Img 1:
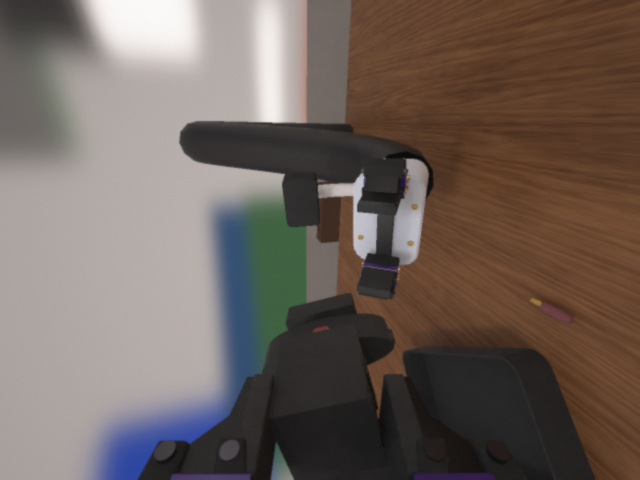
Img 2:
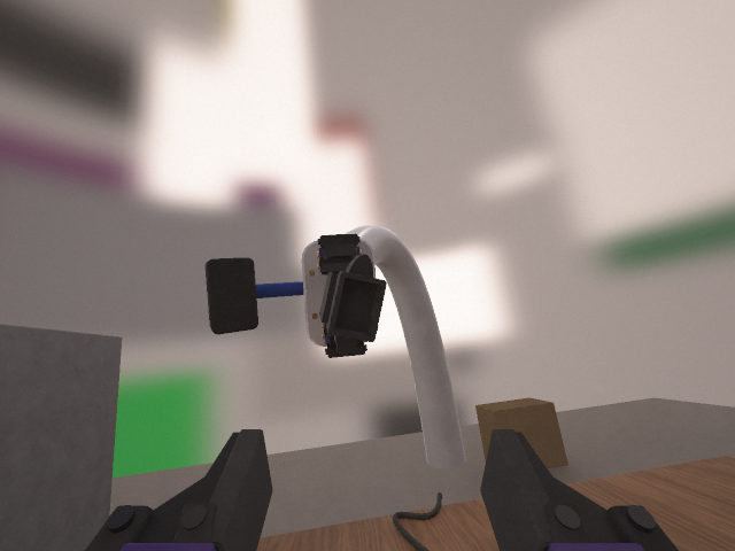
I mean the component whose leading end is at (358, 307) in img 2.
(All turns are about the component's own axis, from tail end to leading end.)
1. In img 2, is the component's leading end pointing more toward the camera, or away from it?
toward

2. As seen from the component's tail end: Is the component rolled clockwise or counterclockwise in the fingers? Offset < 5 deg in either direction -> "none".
counterclockwise
